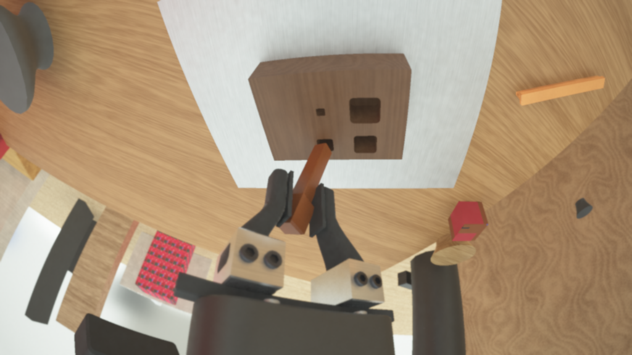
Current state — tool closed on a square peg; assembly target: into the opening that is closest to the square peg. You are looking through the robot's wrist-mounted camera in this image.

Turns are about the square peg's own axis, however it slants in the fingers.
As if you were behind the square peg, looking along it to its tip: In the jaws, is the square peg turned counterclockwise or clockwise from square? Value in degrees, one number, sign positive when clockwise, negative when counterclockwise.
27.4
